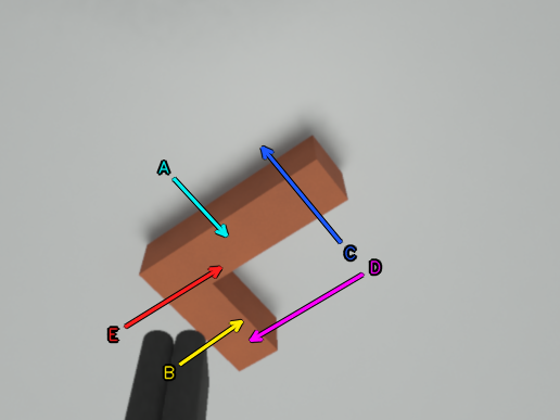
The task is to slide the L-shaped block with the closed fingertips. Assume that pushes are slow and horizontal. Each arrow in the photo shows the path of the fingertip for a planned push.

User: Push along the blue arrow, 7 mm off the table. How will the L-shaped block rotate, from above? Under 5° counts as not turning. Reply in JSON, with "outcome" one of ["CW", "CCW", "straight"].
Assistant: {"outcome": "CCW"}
